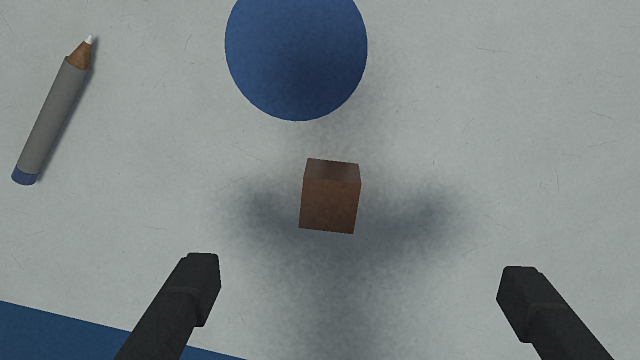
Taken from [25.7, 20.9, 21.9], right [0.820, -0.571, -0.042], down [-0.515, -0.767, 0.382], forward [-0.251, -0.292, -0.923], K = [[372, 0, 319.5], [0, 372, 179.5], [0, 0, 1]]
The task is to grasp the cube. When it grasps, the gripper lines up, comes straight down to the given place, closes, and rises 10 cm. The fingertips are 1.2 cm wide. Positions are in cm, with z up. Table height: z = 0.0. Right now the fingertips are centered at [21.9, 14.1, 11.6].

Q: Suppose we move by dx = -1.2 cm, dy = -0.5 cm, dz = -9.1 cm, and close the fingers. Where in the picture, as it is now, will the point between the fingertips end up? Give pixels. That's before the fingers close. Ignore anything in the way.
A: [336, 193]

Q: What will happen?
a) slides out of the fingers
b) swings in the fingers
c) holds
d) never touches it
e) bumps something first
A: c

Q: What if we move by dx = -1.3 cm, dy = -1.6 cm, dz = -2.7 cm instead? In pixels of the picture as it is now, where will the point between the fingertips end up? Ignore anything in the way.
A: [350, 277]

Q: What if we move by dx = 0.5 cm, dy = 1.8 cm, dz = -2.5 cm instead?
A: [340, 196]

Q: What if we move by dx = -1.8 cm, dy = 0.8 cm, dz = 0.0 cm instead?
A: [300, 284]

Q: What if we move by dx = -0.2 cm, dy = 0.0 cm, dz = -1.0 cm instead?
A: [352, 261]

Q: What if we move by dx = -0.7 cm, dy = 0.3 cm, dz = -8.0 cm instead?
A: [335, 187]

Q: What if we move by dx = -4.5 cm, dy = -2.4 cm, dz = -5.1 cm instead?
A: [304, 287]

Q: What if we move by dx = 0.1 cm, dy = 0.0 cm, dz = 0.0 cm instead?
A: [360, 275]
